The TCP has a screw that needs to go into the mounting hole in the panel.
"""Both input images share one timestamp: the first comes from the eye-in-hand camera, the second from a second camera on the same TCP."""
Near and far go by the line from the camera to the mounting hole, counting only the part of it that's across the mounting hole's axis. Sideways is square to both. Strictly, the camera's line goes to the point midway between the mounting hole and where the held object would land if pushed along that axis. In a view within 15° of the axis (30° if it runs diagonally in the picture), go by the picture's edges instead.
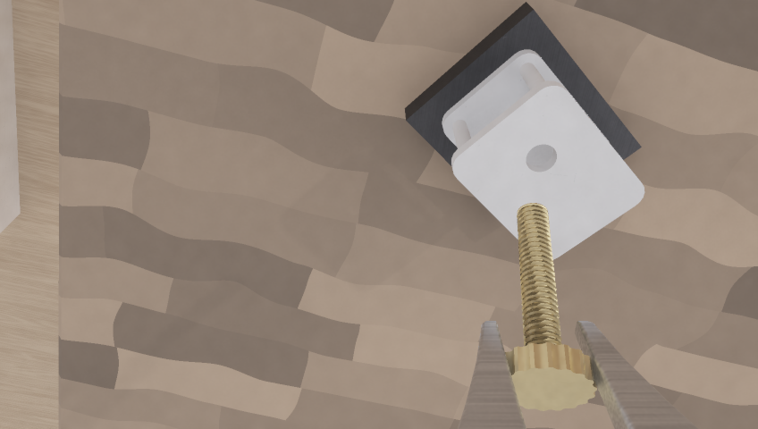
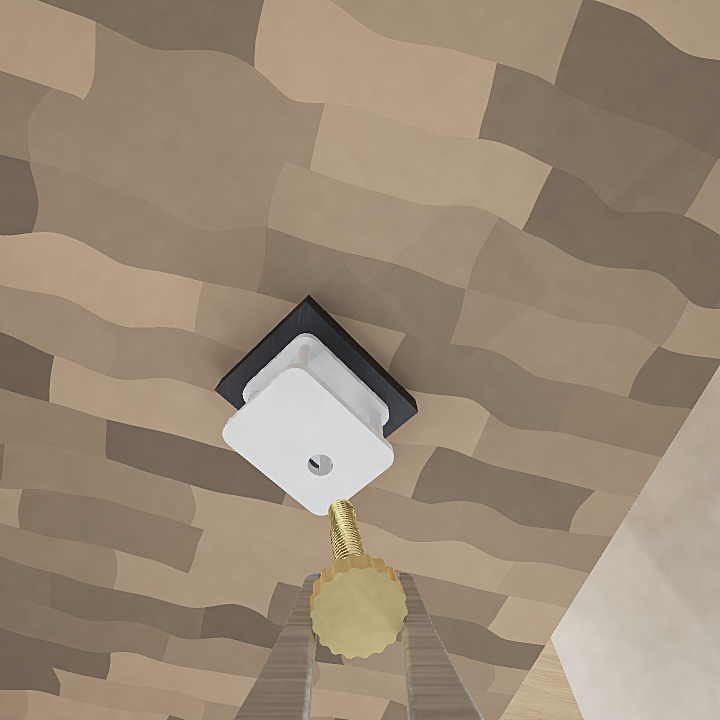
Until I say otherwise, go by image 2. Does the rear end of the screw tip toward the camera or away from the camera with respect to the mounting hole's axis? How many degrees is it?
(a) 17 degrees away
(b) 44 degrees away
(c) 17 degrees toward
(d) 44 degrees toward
c

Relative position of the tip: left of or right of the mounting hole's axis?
Right

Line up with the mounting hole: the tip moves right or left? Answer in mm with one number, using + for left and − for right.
8.0

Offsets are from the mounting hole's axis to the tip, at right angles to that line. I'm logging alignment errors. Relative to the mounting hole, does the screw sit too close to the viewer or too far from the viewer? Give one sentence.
It sits too close to the viewer.

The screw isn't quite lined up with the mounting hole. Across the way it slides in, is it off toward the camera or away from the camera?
toward

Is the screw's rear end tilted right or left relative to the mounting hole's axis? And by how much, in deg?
Right, 5 degrees

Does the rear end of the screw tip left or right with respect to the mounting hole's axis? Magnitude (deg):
Right, 5 degrees

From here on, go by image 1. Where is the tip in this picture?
(532, 212)

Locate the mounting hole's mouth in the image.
(541, 158)

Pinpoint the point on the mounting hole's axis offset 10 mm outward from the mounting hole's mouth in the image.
(549, 174)

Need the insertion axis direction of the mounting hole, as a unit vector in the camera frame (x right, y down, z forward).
[0.00, -0.53, 0.85]

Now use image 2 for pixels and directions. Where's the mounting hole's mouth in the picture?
(320, 465)

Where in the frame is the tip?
(341, 511)

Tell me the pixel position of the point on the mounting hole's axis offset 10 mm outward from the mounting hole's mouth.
(317, 482)

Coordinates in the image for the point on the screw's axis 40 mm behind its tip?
(355, 589)

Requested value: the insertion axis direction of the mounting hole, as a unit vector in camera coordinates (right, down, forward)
[0.00, -0.38, 0.93]

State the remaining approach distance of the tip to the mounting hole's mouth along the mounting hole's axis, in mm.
26.7 mm

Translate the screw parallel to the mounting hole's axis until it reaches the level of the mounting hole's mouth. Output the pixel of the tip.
(343, 460)

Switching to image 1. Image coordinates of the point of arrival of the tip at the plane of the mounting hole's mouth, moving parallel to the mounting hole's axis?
(512, 164)

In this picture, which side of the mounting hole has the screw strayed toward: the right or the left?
It has strayed toward the left.

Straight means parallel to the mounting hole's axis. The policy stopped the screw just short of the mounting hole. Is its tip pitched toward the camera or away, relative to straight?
Its tip is pitched toward the camera.
